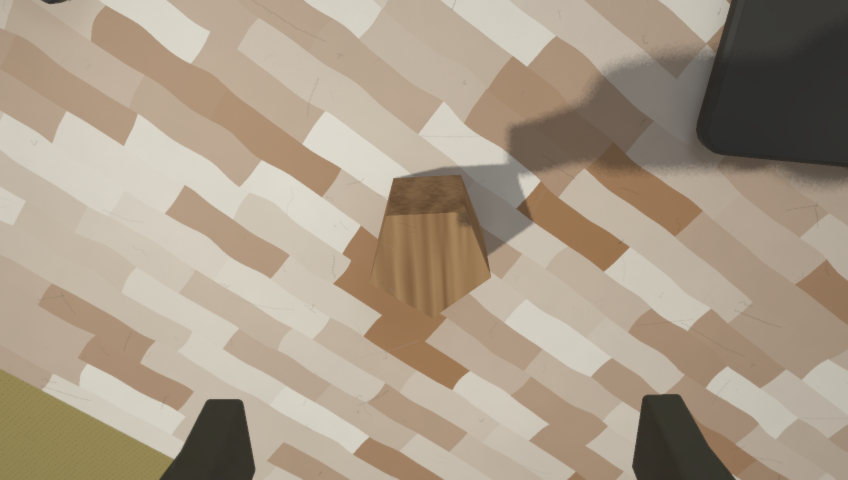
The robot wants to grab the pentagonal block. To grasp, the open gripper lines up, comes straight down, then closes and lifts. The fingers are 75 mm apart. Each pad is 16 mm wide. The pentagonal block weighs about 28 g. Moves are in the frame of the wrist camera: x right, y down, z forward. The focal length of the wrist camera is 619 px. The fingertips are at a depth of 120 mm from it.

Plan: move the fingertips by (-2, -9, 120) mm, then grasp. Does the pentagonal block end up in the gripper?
No
